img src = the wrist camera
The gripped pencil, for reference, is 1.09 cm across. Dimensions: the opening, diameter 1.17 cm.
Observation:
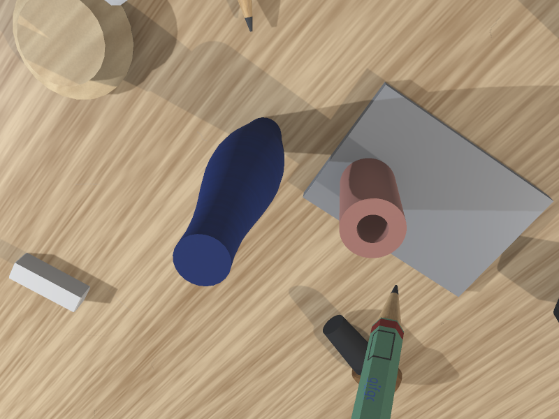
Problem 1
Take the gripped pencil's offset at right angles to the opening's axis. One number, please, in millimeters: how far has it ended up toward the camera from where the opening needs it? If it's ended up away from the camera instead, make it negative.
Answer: -23 mm
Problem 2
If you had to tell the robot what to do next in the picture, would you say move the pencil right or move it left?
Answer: I'd say move it left.
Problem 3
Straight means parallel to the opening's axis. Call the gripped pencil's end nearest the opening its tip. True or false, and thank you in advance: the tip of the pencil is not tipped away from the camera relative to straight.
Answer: True
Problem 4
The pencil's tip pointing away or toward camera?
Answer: toward
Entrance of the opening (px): (372, 229)
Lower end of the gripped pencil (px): (396, 285)
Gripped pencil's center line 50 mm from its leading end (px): (375, 394)
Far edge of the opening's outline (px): (374, 242)
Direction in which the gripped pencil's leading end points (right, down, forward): [0.30, -0.54, 0.78]
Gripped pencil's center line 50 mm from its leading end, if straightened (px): (411, 378)
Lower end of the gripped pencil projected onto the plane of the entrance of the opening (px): (395, 280)
